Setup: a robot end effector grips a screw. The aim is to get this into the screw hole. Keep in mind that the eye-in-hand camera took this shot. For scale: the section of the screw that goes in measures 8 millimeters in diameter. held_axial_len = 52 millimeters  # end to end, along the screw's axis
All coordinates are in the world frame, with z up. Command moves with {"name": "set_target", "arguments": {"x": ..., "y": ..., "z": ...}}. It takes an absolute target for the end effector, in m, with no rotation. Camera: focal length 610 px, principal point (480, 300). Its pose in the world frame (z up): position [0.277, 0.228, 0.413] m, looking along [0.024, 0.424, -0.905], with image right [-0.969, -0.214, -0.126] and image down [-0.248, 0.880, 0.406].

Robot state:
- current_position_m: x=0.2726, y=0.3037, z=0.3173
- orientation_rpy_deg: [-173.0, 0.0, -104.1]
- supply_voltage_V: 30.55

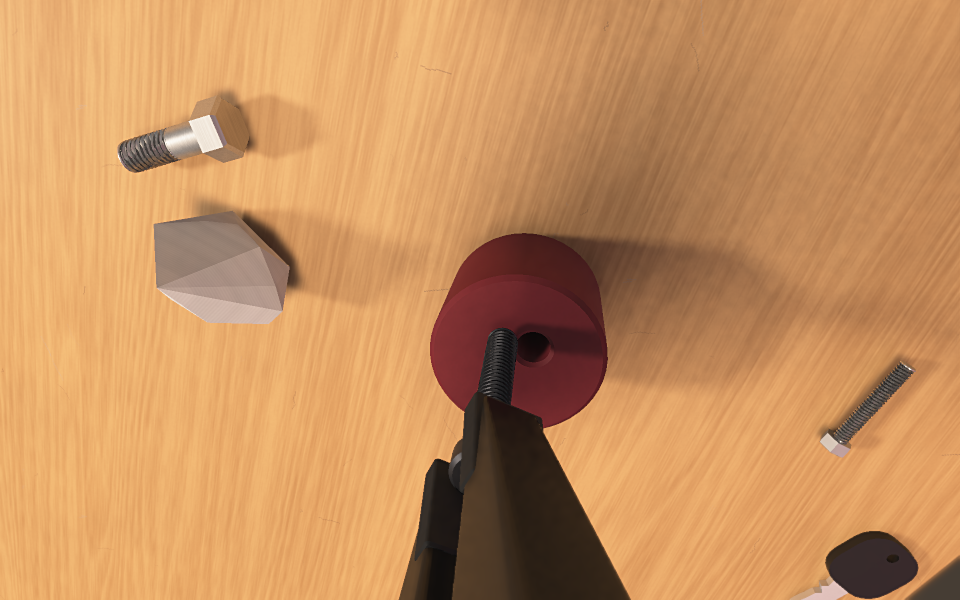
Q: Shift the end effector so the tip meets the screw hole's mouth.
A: {"name": "set_target", "arguments": {"x": 0.2642, "y": 0.3060, "z": 0.3137}}
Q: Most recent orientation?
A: [-173.0, 0.0, -104.1]
